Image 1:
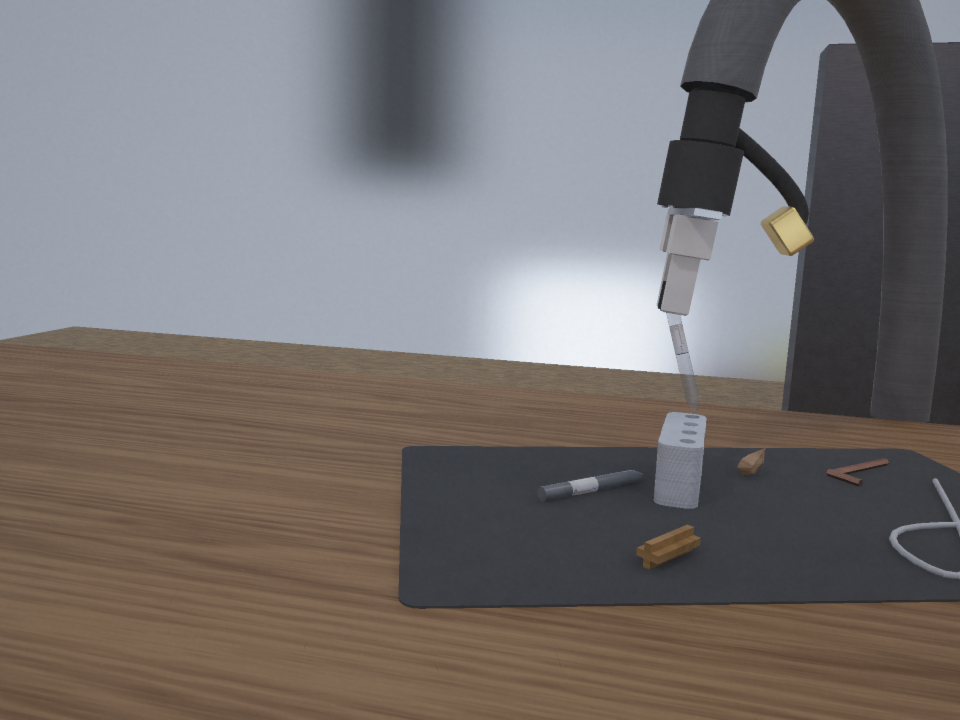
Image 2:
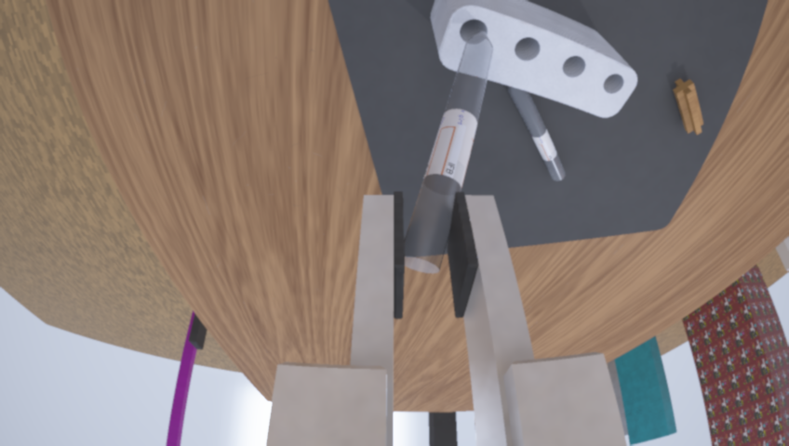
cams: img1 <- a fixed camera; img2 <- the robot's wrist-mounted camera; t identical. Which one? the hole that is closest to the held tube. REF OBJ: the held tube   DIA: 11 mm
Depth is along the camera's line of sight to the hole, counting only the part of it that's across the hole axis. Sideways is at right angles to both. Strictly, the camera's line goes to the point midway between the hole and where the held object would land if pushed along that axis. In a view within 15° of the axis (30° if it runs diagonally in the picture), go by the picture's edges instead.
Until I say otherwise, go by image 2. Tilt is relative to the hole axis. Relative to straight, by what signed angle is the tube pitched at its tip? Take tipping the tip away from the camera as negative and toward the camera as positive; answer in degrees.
+4°
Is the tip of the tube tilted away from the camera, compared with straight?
No
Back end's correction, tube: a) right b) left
a
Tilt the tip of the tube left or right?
Left
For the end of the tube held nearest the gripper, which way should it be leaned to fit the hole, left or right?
right
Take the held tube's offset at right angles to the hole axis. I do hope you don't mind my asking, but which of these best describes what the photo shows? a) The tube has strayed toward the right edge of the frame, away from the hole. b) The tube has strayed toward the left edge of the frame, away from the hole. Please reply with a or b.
a
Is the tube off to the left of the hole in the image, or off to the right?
It's off to the right.
